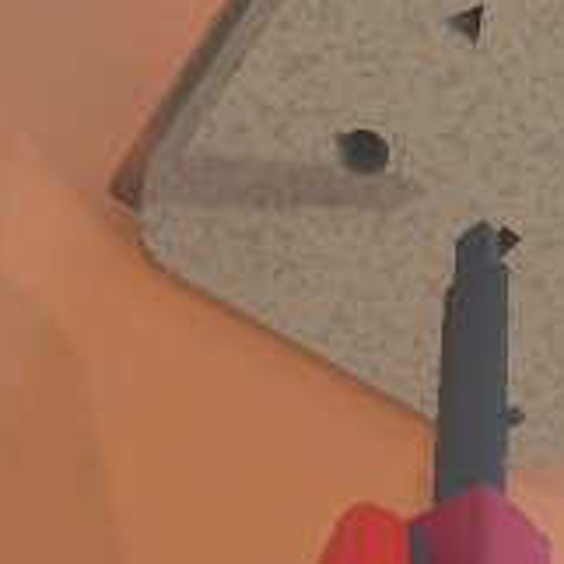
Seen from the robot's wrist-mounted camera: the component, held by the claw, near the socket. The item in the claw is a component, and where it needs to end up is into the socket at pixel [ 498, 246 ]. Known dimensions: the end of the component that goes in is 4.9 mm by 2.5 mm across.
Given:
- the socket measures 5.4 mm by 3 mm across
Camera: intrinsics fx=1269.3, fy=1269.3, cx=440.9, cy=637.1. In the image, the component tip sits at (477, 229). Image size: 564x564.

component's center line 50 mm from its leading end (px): (467, 540)
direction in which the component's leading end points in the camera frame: [0.04, -0.81, 0.58]
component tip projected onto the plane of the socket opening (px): (476, 197)
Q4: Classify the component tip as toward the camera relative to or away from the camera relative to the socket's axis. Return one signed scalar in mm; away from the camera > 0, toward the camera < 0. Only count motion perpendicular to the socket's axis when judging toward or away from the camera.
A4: -7.5
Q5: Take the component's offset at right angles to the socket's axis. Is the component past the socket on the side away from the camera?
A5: No
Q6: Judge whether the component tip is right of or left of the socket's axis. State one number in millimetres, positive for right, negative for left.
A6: -2.6
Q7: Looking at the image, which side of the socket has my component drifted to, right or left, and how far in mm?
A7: Left, 2.6 mm
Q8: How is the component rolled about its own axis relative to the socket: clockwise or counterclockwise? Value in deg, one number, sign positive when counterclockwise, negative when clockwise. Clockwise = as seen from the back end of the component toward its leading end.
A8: -15
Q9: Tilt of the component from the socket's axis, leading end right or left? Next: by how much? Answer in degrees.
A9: right, 2 deg
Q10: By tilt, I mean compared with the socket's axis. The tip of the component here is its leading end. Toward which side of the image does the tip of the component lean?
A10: Right
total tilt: 3 deg
